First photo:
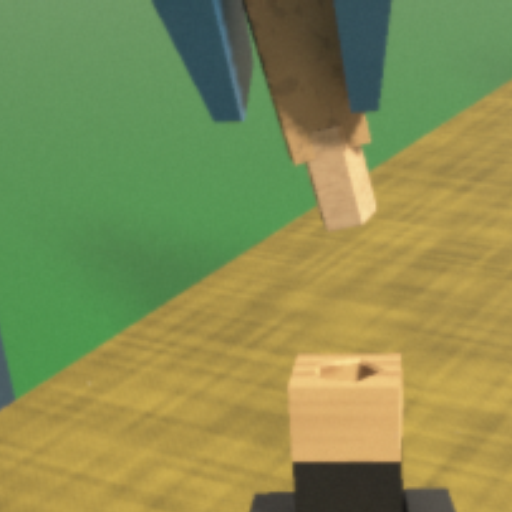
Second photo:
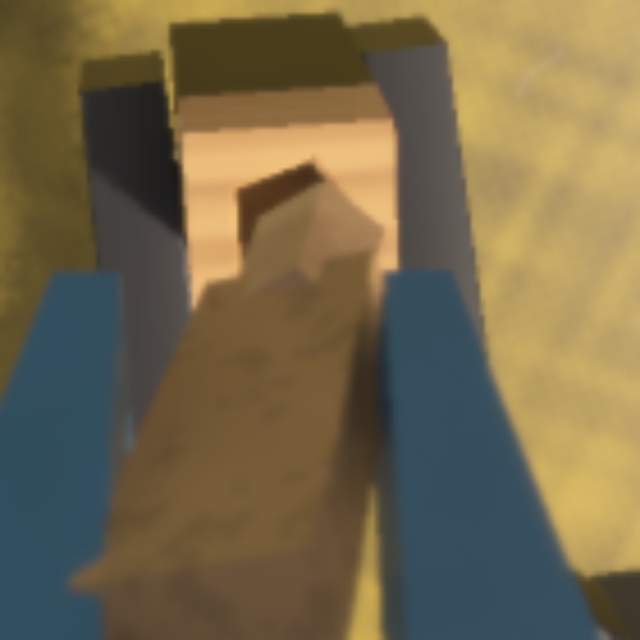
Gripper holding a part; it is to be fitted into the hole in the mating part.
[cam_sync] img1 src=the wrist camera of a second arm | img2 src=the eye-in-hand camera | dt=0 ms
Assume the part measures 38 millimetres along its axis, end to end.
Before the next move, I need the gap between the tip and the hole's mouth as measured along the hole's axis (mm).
18 mm
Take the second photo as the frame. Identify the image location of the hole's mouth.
(292, 225)
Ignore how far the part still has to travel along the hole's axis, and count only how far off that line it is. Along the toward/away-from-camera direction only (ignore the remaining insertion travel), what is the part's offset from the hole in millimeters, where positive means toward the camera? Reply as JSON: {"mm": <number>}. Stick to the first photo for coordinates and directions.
{"mm": -5}
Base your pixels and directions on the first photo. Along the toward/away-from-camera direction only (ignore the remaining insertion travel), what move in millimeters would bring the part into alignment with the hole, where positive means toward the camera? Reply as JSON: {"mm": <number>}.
{"mm": 5}
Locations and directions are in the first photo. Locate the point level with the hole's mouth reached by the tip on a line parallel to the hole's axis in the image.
(352, 358)
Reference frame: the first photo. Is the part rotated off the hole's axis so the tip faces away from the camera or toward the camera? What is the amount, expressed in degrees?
away, 6.1°
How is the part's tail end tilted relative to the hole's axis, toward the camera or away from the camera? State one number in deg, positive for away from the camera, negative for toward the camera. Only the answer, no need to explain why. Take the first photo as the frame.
-6.1
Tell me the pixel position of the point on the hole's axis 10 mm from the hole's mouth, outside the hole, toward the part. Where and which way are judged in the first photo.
(344, 291)
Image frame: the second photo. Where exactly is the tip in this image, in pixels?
(322, 238)
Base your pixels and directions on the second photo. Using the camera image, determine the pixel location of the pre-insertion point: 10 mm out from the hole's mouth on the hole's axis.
(305, 273)
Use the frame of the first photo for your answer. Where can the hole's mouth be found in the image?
(346, 370)
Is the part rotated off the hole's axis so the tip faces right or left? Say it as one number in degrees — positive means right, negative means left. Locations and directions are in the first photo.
13.1
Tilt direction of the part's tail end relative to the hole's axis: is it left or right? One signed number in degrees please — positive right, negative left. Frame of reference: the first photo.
-13.1
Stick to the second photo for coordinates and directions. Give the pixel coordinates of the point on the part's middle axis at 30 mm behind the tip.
(237, 521)
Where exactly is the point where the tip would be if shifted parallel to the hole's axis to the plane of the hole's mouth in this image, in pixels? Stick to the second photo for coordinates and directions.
(297, 156)
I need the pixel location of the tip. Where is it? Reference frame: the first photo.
(348, 219)
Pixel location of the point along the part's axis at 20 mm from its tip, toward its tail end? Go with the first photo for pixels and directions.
(303, 49)
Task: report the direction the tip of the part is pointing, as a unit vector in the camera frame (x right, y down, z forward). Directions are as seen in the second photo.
[0.16, -0.51, 0.85]
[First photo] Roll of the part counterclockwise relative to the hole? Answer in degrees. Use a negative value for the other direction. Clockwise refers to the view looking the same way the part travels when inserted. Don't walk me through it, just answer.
13.0
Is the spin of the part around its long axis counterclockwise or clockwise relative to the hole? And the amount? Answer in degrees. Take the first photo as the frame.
counterclockwise, 13.0°
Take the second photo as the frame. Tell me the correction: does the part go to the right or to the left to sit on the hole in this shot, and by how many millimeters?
To the left, 2 millimeters
